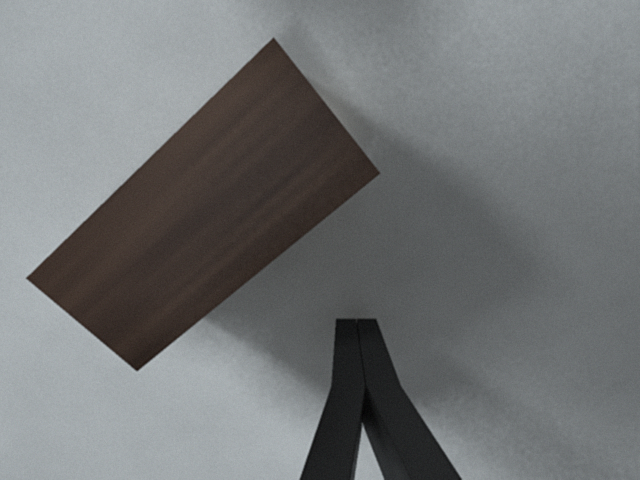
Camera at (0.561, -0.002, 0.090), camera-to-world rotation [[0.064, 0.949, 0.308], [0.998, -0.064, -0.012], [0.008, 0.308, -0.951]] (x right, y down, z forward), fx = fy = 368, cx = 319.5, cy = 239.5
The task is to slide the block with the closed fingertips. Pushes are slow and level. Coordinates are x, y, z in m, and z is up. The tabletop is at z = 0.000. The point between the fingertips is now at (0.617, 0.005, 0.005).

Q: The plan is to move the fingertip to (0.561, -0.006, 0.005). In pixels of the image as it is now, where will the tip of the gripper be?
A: (297, 122)

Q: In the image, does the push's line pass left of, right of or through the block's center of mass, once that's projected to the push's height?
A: Right of it

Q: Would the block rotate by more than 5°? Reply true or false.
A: true

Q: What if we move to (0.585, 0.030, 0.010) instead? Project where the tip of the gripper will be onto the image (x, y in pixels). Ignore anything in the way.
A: (465, 221)
